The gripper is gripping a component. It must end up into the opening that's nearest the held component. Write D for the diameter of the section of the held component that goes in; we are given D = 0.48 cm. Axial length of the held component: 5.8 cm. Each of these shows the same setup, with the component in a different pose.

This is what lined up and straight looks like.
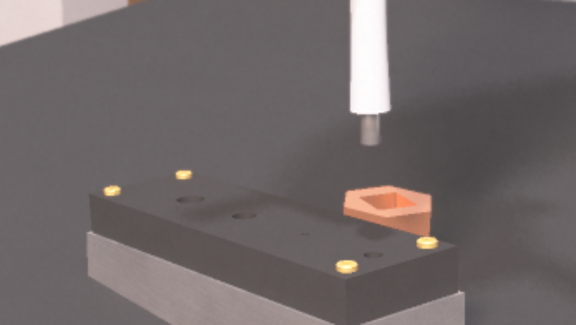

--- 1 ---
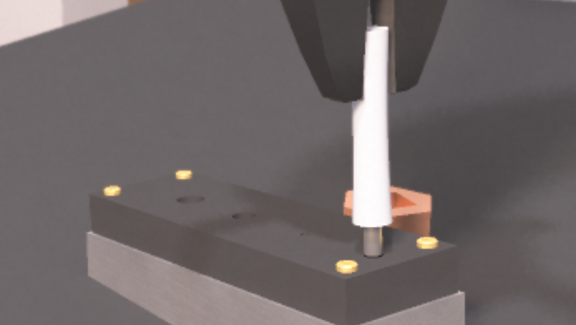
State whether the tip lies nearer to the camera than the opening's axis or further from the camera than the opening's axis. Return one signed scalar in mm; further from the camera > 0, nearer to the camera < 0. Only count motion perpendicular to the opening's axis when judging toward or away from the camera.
0.0
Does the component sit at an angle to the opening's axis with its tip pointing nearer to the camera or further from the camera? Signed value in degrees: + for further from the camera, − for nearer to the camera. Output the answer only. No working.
0
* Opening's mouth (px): (373, 255)
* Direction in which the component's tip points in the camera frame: [0.07, 0.96, 0.25]

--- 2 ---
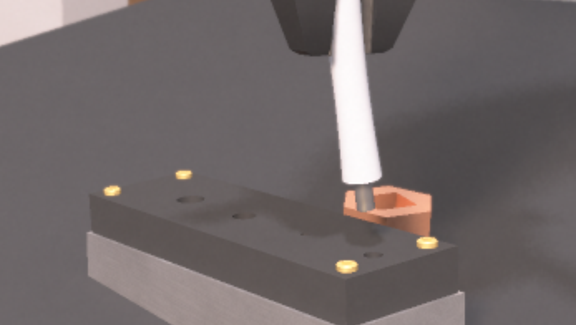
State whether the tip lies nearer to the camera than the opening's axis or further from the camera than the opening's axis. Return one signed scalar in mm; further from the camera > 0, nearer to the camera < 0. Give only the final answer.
3.4
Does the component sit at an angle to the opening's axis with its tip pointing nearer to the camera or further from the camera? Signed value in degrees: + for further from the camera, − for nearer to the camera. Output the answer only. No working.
5
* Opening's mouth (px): (373, 255)
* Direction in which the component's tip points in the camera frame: [0.17, 0.93, 0.31]

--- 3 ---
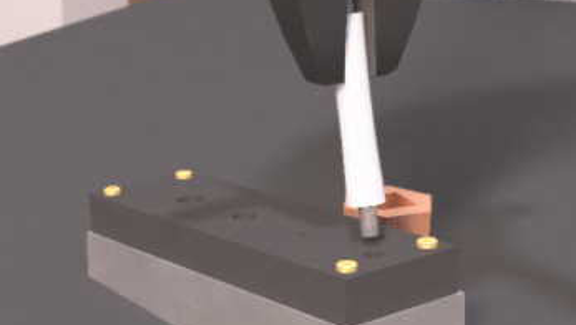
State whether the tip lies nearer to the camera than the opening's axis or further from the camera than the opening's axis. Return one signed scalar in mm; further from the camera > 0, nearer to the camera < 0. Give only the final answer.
8.7
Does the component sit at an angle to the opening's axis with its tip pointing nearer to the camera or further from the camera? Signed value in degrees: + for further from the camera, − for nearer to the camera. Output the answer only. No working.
-6
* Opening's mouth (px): (373, 255)
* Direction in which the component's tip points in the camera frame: [0.15, 0.98, 0.14]
